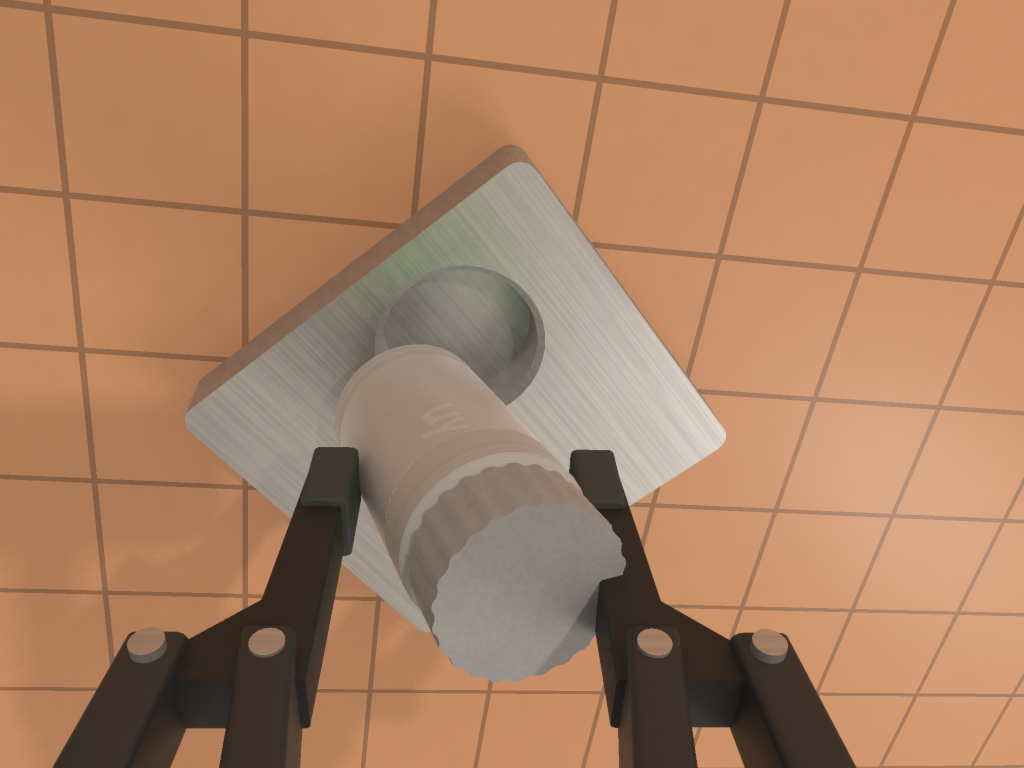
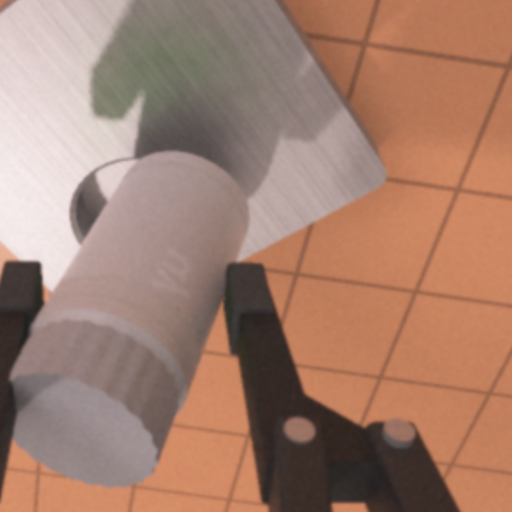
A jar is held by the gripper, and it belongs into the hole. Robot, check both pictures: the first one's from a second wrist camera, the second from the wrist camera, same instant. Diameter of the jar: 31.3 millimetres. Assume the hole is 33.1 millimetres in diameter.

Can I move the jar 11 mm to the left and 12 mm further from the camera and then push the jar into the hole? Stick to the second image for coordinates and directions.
No. Tilt the jar's tail end 13.8° to the right and 7.1° nearer to the camera, pivoting on its leading end. Then make that move, and slide it straight in.
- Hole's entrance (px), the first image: (460,346)
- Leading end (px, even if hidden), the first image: (408,412)
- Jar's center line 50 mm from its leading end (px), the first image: (493,537)
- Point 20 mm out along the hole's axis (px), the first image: (468,392)
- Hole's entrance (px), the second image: (140,220)
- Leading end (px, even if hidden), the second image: (186,203)
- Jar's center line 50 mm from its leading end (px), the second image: (108,363)
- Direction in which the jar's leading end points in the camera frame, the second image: [0.31, -0.59, 0.75]
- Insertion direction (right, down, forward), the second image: [0.06, -0.54, 0.84]
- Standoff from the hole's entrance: 8 mm
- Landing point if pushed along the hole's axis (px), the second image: (187,185)
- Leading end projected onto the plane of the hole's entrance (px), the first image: (407,393)
